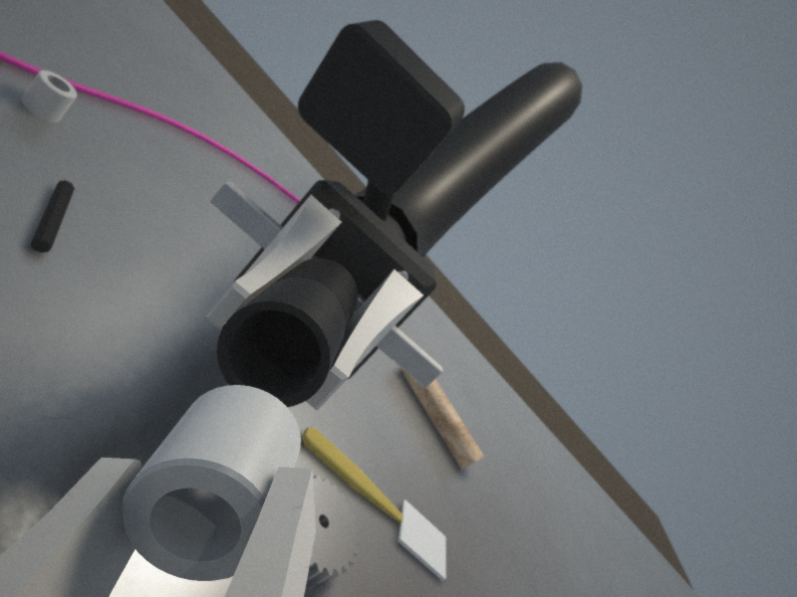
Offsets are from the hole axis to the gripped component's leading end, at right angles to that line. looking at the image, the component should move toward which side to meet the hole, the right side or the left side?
the left side
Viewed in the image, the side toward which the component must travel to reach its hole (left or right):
Left
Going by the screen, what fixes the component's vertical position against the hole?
Bring it higher
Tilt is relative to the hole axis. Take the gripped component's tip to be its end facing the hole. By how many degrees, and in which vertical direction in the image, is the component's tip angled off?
4° up
